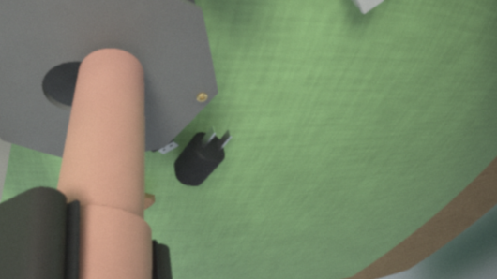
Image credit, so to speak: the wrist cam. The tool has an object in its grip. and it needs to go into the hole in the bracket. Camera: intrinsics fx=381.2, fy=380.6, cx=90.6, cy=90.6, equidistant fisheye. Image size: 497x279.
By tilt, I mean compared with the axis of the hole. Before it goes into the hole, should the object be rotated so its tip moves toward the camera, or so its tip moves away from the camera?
It should be rotated so its tip moves toward the camera.
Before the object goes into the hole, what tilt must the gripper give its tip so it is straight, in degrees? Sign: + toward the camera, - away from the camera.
+4°
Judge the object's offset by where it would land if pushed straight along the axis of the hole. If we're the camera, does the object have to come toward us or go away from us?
away from us
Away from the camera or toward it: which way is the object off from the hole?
toward
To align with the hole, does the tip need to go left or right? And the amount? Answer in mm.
Left, 15.0 mm
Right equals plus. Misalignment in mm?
15.0 mm
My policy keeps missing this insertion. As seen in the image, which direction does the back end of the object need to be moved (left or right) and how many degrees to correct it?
Right, 4 degrees
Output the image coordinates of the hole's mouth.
[77, 88]
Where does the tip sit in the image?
[111, 72]
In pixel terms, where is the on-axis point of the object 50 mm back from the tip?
[103, 163]
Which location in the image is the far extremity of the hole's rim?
[78, 112]
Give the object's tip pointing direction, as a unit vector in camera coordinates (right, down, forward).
[0.09, -0.66, 0.74]
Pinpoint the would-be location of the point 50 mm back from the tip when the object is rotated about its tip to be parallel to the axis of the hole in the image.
[112, 169]
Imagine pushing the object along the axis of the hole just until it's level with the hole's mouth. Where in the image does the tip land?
[111, 70]
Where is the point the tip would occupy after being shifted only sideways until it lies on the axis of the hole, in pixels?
[77, 90]
